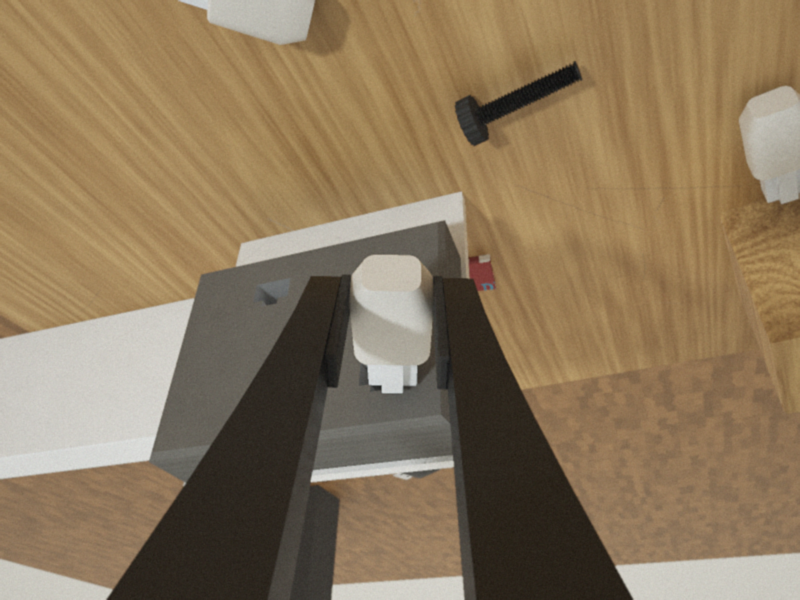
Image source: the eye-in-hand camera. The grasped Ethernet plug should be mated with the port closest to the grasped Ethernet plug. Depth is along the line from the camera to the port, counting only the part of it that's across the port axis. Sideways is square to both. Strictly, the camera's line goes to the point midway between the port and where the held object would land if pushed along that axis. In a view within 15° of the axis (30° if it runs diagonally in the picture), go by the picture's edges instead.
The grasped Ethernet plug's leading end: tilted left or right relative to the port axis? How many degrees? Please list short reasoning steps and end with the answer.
Leading end at x=393, y=373
30 mm back along its center line: x=391, y=302
If it were straight, that would be at x=345, y=307
The difference has a component of 40.4 px right
At about 4.72 px/mm, that's 40.4 / 4.72 = 8.6 mm
Its rear end leans asin(8.6 / 30) = 17° that way, so its leading end points left
Answer: left, 17°

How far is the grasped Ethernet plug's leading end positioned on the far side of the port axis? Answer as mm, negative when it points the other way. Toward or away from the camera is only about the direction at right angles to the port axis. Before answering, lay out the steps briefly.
Leading end at x=393, y=373, port at x=380, y=370
Gap along the axis ≈ 3.1 mm
Pushed straight in, it lands at x=397, y=379
Its miss has a component of 16.9 px toward the camera
Scale that way ≈ 3.17 px/mm
Offset = 16.9 / 3.17 = 5.3 mm
Answer: -5.3

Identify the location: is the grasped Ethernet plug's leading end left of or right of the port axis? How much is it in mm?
right, 2.1 mm

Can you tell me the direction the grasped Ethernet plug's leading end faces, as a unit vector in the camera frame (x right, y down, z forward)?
[0.00, 0.60, 0.80]

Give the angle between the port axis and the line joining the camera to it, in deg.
36°

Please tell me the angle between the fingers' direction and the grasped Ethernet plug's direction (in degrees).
67°

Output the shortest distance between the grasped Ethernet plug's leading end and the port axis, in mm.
5.7 mm
